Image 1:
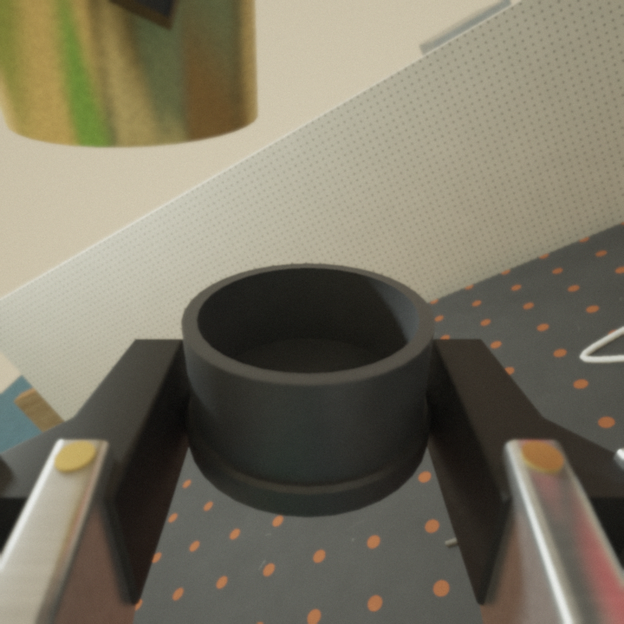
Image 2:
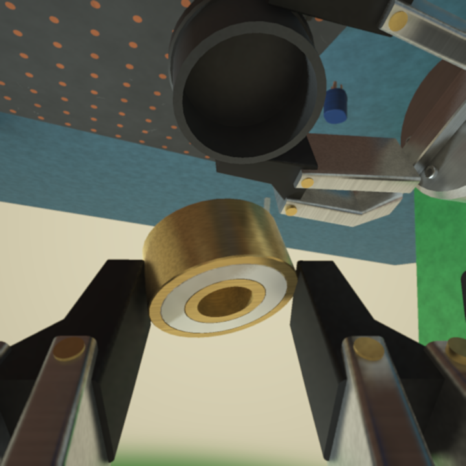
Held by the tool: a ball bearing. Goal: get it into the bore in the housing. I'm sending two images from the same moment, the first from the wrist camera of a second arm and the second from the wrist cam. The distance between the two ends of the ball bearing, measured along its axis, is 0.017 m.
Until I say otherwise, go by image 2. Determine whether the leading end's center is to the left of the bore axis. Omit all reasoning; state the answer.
Yes
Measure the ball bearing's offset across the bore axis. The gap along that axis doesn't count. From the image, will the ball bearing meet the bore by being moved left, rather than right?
No
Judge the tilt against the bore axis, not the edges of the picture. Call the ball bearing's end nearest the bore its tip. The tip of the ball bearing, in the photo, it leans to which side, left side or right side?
left
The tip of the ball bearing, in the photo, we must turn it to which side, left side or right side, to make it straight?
right
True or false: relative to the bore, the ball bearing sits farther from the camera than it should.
True
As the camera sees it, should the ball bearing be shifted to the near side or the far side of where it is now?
the near side
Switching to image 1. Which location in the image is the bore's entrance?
(308, 310)
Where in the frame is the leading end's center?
(139, 112)
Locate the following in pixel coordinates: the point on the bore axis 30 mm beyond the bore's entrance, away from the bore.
(308, 121)
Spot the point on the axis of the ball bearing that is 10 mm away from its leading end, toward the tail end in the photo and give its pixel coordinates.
(127, 37)
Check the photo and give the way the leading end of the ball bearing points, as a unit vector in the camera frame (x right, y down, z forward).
[-0.03, 0.82, 0.57]
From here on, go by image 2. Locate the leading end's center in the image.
(212, 247)
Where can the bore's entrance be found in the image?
(250, 104)
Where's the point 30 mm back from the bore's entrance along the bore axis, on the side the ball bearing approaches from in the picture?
(268, 178)
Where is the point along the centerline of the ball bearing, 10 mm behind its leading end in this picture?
(220, 279)
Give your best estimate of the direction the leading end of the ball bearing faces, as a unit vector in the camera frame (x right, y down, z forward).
[-0.23, -0.75, 0.63]
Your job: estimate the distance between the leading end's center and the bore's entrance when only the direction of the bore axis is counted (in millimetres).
31 mm
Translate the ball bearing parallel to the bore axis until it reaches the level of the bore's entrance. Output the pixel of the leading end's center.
(205, 171)
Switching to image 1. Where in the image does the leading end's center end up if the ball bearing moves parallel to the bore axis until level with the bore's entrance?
(166, 292)
